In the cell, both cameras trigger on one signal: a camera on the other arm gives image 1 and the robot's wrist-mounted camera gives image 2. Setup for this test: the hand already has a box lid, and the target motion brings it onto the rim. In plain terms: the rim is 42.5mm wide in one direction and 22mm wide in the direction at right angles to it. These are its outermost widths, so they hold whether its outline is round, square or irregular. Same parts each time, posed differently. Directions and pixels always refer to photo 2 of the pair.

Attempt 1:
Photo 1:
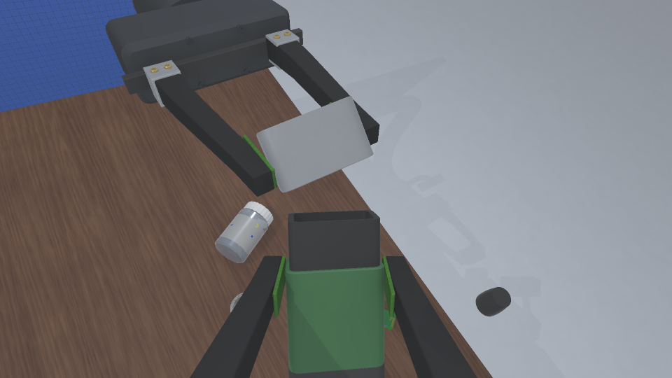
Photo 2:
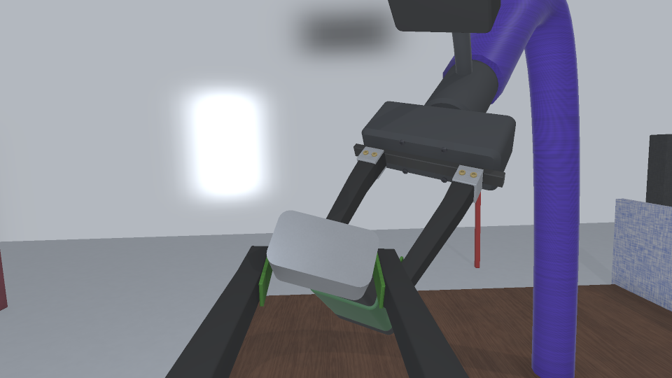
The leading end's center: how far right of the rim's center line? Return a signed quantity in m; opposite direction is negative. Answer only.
-0.0007
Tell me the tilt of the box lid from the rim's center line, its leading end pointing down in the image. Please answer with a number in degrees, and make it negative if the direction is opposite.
-8
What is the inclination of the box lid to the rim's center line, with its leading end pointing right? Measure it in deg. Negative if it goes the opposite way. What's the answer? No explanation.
-19
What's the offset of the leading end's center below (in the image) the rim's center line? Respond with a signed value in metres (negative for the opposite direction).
0.0077
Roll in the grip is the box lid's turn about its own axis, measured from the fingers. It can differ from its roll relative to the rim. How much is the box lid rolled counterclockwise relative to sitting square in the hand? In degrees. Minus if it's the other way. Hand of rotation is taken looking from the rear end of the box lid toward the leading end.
-14
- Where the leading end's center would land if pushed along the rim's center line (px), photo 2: (334, 279)
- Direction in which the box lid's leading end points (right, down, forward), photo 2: [-0.04, 0.46, 0.89]

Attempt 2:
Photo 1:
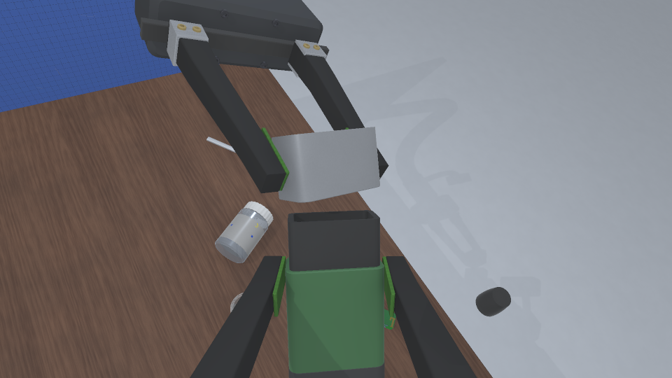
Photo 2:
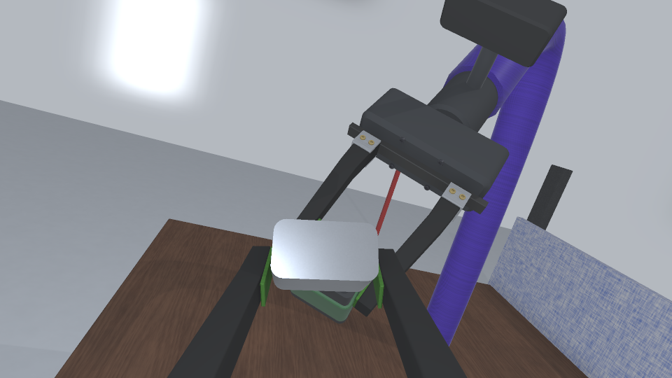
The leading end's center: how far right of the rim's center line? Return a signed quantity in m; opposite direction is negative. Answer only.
-0.0023
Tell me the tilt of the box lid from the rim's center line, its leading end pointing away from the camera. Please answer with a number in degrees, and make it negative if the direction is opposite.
3
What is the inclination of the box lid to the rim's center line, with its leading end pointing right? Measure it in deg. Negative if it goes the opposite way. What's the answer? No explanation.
-4
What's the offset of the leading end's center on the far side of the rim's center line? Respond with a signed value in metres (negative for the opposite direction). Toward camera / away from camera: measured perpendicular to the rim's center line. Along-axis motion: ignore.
-0.0043
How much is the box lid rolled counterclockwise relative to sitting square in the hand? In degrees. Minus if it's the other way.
0
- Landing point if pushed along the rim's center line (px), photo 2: (321, 270)
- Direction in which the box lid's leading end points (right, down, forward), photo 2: [-0.11, 0.41, 0.90]

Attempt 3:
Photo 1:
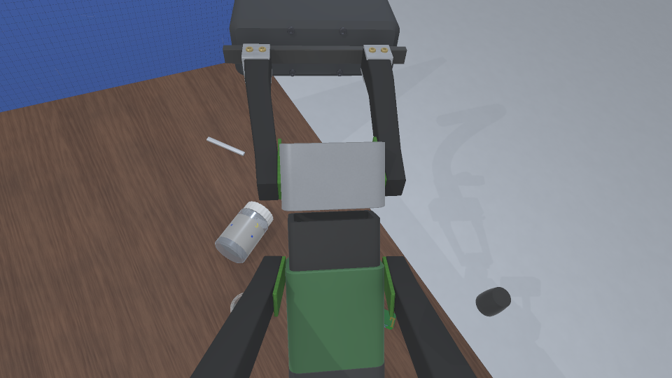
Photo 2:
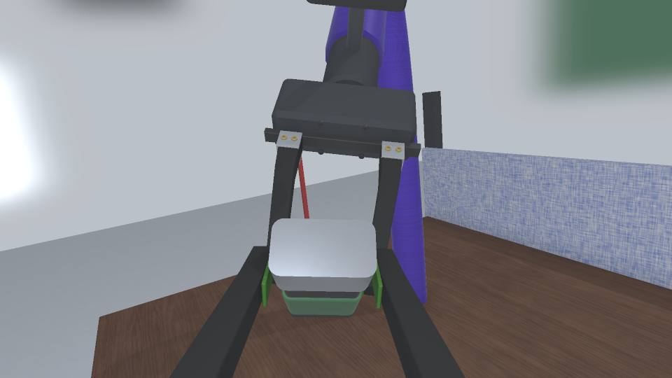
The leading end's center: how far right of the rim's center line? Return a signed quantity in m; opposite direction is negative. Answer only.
0.0000
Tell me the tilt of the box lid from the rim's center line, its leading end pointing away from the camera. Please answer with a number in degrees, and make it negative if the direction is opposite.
0
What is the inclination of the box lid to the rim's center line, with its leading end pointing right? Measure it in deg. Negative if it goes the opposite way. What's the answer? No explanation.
0
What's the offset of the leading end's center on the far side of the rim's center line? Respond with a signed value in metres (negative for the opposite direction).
0.0000
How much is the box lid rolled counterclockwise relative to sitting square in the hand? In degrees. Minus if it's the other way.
0
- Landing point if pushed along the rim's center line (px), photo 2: (322, 268)
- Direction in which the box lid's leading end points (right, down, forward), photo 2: [-0.04, 0.46, 0.89]

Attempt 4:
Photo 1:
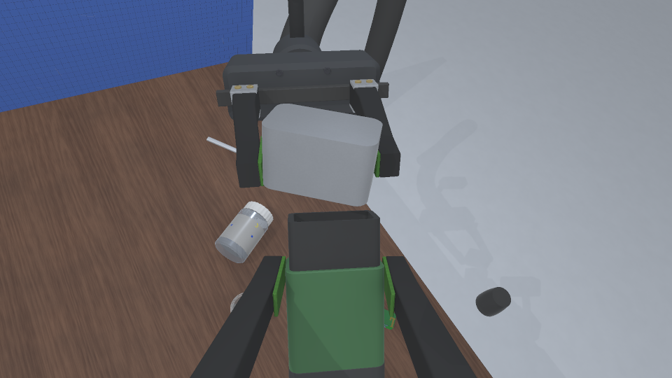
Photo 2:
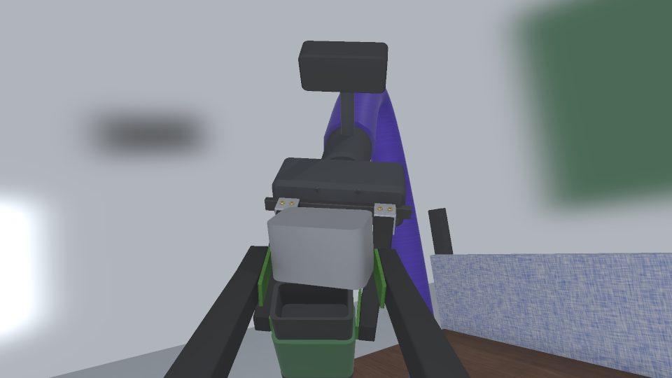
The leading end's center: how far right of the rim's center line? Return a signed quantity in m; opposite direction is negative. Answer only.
0.0068
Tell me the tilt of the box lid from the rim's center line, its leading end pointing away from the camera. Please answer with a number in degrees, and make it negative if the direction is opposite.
-28
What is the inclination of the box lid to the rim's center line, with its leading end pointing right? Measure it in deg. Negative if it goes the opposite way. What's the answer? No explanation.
1
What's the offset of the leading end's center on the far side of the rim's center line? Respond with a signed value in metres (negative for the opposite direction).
0.0046
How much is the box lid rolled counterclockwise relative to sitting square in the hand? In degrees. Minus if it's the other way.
-19
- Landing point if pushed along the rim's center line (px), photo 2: (325, 291)
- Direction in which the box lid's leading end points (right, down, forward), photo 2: [0.06, 0.96, 0.26]
